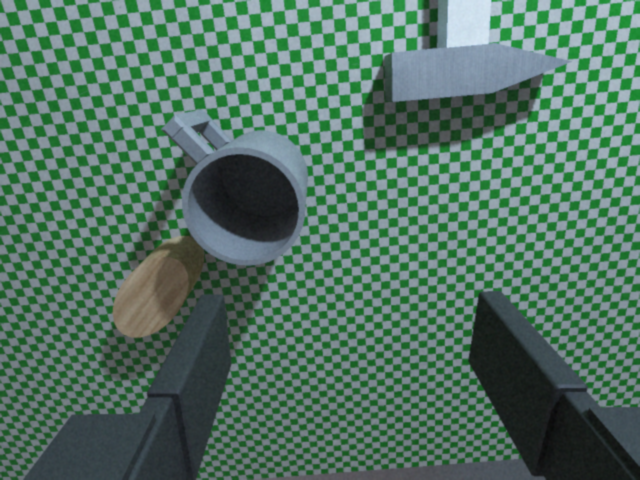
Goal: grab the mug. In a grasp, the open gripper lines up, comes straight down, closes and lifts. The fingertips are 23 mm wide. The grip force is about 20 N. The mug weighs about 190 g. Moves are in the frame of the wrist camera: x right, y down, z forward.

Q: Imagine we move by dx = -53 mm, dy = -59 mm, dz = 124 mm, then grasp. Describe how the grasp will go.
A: It's held firmly, and lifts cleanly.

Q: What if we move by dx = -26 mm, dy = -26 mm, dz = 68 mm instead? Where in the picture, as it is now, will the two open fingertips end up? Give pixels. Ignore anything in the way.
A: (208, 245) and (365, 243)

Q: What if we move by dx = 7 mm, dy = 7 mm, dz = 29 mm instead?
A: (263, 331) and (460, 329)

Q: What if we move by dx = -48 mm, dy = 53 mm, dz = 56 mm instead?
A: (152, 418) and (319, 416)

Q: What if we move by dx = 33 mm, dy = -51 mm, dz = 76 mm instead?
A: (329, 195) and (479, 194)

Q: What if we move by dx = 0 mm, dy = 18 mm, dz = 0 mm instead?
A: (228, 389) and (472, 386)

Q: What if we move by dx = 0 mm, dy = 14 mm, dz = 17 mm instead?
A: (239, 360) and (454, 357)

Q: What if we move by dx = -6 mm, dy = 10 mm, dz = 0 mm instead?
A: (208, 364) and (452, 361)
